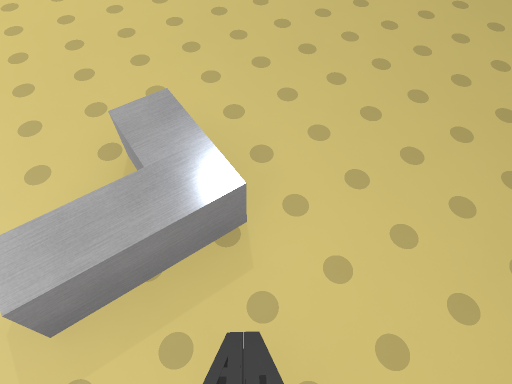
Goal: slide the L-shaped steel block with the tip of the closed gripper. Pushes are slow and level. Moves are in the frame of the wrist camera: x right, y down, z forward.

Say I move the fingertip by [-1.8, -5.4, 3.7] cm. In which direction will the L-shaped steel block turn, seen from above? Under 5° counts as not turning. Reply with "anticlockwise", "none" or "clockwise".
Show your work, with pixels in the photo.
The push goes from [243, 352] to [203, 182].
In the photo, it goes mostly up.
The center of mass is at [144, 202]. Projected to the push's height, it's at [146, 207].
The push's line passes right of the center of mass.
Pushing up, right of the center of mass, turns it counterclockwise.
Answer: anticlockwise

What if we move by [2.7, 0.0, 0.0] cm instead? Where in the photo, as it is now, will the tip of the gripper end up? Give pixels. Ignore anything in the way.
[327, 352]
